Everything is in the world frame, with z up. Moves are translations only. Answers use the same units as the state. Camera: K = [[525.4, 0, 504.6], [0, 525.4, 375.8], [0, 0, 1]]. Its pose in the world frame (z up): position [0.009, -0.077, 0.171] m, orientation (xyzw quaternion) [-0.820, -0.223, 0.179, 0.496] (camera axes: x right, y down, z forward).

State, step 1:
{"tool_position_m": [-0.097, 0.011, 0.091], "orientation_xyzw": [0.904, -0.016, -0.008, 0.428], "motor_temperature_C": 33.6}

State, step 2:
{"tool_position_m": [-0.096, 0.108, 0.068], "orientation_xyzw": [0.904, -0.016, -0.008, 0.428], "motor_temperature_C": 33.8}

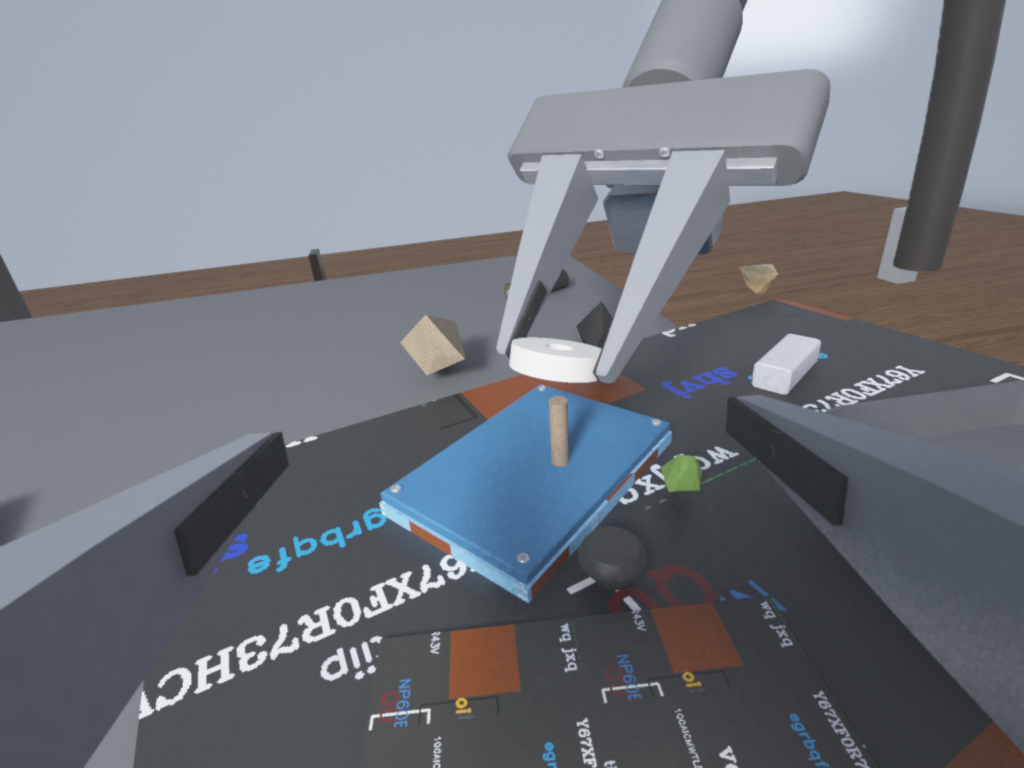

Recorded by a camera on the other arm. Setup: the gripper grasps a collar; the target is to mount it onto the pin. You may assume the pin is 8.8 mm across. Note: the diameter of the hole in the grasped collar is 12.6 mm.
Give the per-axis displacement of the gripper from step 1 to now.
[0.001, 0.097, -0.023]
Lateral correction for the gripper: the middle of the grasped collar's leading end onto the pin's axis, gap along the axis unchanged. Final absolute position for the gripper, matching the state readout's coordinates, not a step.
[-0.096, 0.109, 0.068]
